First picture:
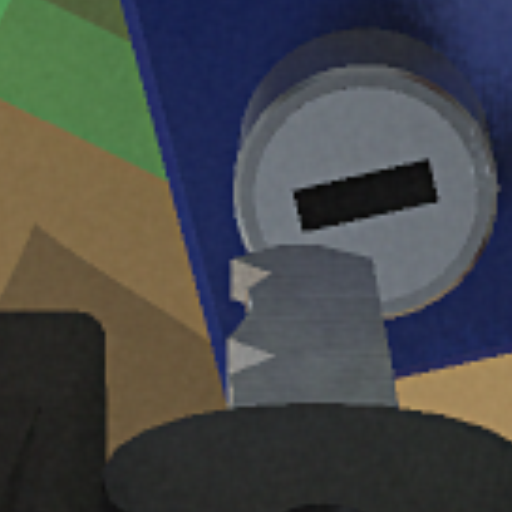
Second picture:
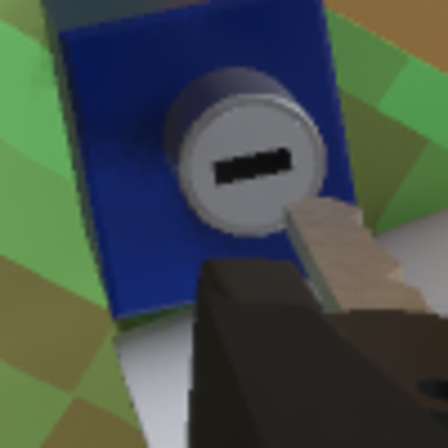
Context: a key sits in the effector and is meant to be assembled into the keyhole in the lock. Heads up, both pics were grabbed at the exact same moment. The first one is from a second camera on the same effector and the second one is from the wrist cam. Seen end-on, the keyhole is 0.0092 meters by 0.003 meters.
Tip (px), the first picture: (298, 264)
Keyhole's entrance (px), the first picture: (365, 195)
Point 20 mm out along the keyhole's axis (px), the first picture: (368, 283)
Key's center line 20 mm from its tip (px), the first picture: (307, 365)
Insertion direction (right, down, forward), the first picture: [0.03, -0.28, 0.96]
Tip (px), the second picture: (319, 208)
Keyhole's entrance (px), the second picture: (252, 166)
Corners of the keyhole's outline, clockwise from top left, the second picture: (211, 161), (289, 146), (293, 170), (216, 185)
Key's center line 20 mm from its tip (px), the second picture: (360, 278)
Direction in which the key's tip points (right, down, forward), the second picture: [-0.01, -0.17, 0.98]
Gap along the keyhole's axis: 15 mm
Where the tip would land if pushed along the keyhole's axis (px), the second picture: (288, 165)
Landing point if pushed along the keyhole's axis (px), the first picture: (302, 199)
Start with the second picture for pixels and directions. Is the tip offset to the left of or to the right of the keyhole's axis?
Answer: Right
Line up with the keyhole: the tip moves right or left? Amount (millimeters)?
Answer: 4 mm left
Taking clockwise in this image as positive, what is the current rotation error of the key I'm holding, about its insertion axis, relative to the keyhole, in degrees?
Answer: +14°
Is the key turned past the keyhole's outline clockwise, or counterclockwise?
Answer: clockwise
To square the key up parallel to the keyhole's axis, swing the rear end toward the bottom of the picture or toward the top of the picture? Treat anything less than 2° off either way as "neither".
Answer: neither
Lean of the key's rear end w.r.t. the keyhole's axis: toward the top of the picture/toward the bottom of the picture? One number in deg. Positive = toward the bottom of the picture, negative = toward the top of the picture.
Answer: 0
